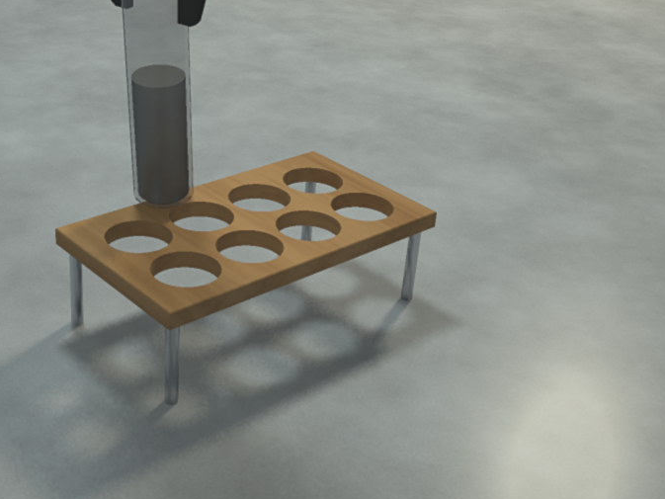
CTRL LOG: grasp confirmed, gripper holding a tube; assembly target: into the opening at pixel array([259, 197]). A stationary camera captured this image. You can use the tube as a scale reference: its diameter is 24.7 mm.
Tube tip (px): (163, 194)
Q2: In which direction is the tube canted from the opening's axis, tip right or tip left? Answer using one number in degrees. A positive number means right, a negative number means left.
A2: 3
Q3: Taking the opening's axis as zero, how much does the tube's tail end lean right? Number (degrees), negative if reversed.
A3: -3
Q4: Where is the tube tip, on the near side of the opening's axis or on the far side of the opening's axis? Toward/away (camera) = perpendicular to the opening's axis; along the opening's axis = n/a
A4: Near side
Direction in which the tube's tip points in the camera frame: [-0.01, 0.84, 0.55]
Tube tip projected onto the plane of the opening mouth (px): (163, 201)
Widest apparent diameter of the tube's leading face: 54 px
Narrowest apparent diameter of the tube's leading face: 28 px
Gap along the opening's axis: 3.4 mm
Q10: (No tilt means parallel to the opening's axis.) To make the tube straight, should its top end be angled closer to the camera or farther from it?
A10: It should be angled farther from the camera.
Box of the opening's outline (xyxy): [228, 183, 290, 211]
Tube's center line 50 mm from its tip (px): (158, 83)
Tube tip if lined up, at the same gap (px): (259, 190)
